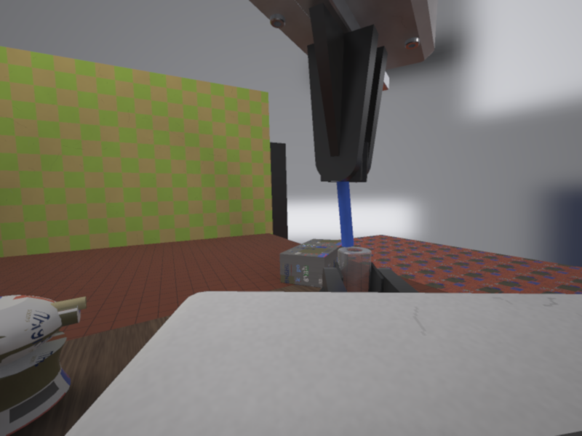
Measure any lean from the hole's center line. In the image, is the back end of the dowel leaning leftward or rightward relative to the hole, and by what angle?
Leftward, 5°
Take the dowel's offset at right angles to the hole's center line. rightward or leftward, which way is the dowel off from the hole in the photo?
leftward
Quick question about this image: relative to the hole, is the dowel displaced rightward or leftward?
It's displaced leftward.
